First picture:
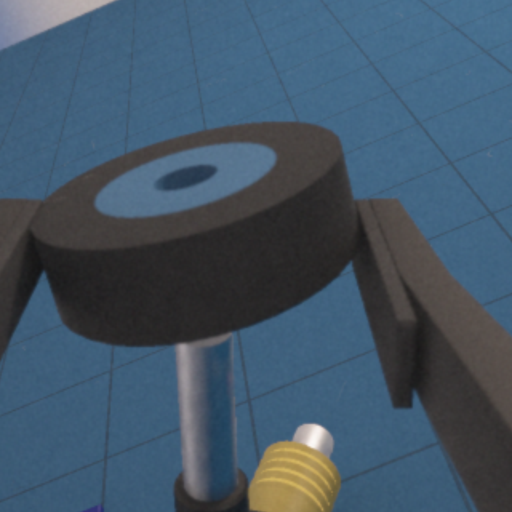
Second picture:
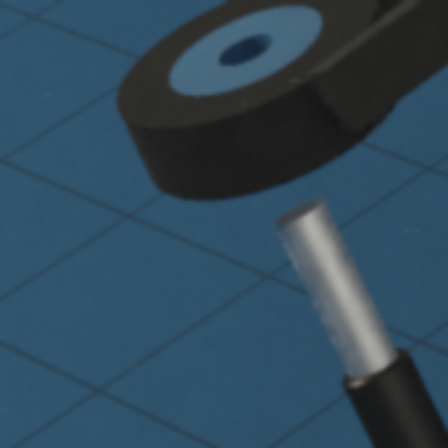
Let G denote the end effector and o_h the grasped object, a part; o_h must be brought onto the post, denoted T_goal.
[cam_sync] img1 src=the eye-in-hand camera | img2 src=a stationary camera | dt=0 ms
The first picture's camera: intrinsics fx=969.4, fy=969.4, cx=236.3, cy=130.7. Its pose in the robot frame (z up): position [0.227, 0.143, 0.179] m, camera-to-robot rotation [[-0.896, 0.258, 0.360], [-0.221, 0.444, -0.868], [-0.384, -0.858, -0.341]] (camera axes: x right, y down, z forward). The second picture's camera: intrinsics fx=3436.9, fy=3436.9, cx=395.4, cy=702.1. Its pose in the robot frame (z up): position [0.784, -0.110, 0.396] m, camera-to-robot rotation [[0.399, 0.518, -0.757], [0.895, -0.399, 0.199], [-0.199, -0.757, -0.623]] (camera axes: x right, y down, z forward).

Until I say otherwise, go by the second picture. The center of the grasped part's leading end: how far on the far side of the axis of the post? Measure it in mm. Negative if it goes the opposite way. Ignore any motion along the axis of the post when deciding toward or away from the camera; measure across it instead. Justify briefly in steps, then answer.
The second picture: leading end at [278, 125], post at [298, 212]
The first picture: leading end at [210, 267], post at [203, 331]
Let g be the gap along the axis, d the offset away from the second picture's camera, and s the offset to the right in the second picture
s ≈ 3.5 mm
In the second picture it looks 14.3 mm out along the axis: 0.98 g + 0.22 d = 14.3
In the first picture it looks 1.5 mm across the axis (right is positive): 0.88 d - 0.48 s = 1.5
Solving: g = 13.8 mm, d = 3.6 mm
Answer: 3.6

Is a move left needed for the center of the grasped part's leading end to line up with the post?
Yes

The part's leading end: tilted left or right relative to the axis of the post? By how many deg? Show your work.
Leading end at [278, 125]
10 mm back along its center line: [256, 74]
If it were straight, that would be at [252, 72]
The difference has a component of 2.1 px right
At about 6.01 px/mm, that's 2.1 / 6.01 = 0.3 mm
Its rear end leans asin(0.3 / 10) = 2° that way, so its leading end points left
Answer: Left, 2°

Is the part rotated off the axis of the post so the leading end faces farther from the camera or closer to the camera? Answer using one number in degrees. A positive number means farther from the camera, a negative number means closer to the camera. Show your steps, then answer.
If it were straight, the part would be seen about 79° from end-on
It's seen about 66° from end-on
Its rear end leans 79 - 66 = 13° closer to the camera, so its leading end points farther from the camera
Answer: 13

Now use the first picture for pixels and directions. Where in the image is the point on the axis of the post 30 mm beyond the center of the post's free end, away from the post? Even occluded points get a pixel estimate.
[194, 156]

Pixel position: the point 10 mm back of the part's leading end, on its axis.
[193, 206]

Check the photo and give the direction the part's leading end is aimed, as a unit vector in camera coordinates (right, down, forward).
[0.24, 0.93, 0.27]

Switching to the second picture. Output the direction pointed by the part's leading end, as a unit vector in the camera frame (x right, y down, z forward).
[0.36, 0.76, 0.54]

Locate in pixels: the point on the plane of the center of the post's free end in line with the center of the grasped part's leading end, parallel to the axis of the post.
[314, 198]

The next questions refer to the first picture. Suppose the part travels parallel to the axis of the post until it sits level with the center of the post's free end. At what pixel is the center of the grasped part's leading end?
[213, 346]
